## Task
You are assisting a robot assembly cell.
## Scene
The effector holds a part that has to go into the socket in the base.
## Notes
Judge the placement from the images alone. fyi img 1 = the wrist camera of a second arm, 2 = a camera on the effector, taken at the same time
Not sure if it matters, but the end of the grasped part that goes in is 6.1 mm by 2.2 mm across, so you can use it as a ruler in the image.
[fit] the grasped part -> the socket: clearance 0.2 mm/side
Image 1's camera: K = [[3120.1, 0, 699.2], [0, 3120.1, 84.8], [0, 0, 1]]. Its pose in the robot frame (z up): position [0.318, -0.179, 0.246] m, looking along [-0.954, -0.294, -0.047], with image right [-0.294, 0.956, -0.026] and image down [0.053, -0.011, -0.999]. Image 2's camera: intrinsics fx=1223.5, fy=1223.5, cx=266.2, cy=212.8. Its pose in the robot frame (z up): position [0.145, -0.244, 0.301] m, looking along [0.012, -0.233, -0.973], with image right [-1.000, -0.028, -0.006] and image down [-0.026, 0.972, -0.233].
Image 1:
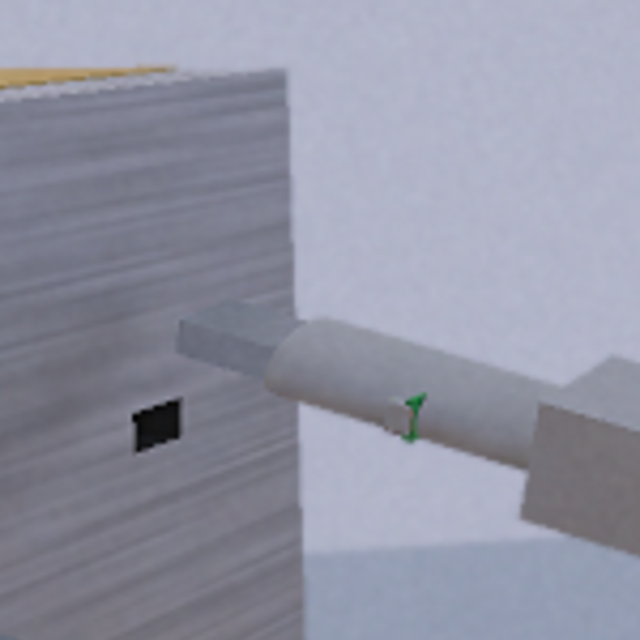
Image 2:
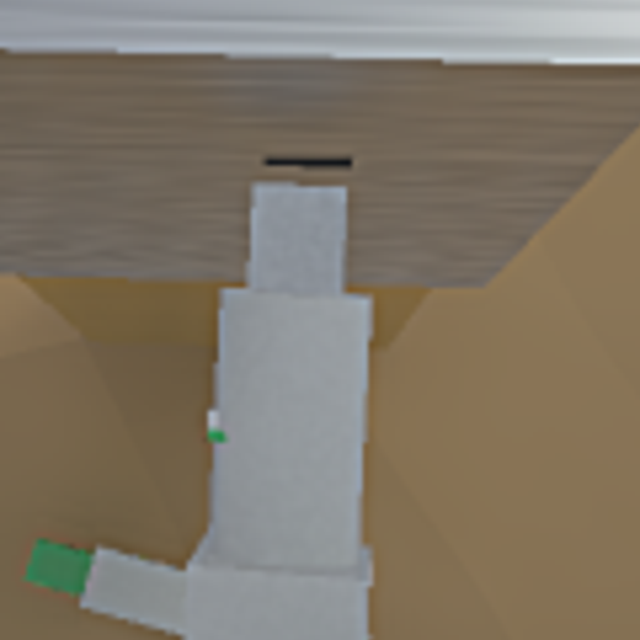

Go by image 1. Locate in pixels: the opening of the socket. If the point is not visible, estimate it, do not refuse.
(157,425)
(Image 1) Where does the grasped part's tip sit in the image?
(201,324)
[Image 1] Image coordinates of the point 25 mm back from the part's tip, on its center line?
(570,436)
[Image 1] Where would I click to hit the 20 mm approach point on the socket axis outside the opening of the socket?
(457,432)
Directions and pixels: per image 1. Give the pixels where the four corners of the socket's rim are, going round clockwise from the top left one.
(133,413), (180,397), (182,437), (134,454)
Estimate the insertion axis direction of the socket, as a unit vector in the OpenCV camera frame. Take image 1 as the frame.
[-0.96, 0.01, 0.29]
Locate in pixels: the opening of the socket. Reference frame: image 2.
(307,162)
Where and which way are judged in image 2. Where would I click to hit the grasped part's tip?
(301,185)
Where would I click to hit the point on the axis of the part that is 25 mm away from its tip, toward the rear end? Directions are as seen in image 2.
(282,560)
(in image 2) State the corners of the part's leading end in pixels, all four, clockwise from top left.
(253,183), (346,187), (348,188), (257,183)
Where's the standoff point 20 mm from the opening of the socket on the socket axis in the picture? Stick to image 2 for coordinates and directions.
(301,444)
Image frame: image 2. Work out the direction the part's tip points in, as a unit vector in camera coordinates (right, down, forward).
[0.05, -1.00, -0.02]
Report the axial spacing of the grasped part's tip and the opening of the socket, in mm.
3.5 mm
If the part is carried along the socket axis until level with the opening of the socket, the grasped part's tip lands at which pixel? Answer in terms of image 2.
(302,135)
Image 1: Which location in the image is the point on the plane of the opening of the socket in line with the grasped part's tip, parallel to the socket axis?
(150,324)
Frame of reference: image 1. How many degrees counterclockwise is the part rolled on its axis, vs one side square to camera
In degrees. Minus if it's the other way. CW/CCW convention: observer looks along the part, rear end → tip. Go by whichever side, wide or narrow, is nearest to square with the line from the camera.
+20.6
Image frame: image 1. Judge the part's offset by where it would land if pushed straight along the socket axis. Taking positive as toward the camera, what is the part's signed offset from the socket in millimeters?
+1.5 mm
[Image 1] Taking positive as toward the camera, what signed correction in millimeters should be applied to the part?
-1.5 mm
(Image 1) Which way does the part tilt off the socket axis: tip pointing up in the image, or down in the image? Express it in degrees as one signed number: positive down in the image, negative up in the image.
-14.6
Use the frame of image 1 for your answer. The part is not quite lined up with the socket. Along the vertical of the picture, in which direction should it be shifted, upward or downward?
Downward
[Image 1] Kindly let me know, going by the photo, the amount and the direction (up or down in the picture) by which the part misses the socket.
Up, 6.2 mm
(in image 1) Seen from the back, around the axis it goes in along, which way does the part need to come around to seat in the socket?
Clockwise
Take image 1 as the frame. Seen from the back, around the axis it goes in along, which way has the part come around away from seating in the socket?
Counterclockwise
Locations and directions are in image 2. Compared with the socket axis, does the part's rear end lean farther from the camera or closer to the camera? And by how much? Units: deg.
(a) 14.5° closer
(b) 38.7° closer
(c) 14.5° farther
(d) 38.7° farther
c
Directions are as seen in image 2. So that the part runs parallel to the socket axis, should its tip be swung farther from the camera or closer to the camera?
farther
